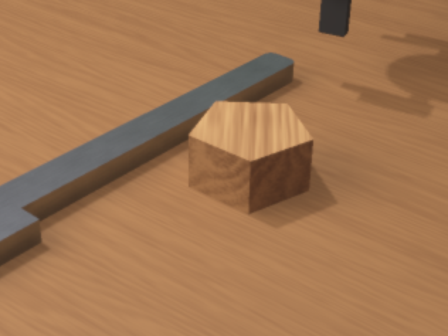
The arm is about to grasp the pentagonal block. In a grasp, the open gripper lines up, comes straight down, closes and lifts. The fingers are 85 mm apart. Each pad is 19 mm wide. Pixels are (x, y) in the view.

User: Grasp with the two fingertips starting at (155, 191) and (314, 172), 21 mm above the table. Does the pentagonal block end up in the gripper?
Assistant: No
